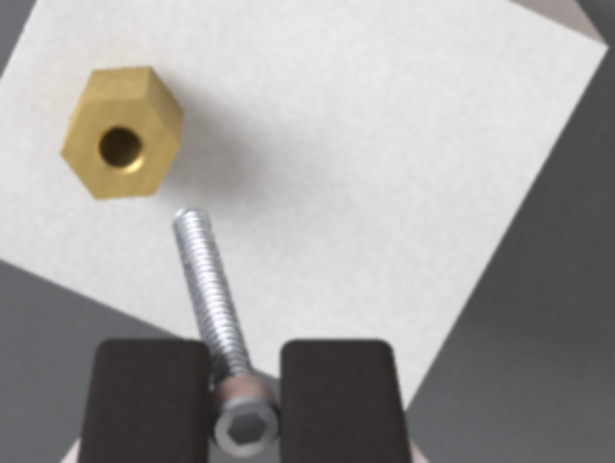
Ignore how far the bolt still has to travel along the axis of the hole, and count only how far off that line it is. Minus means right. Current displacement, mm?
-7 mm
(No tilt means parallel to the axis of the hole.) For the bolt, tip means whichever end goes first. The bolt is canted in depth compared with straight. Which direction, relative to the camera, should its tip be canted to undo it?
Away from the camera
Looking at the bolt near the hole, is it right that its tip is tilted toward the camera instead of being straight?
Yes
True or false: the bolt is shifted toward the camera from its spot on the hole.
True
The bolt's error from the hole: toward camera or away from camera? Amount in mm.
Toward camera, 5 mm.
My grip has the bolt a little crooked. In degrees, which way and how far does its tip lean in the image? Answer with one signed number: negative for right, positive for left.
11°
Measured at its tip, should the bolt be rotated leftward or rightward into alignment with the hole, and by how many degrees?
Rightward, 11°
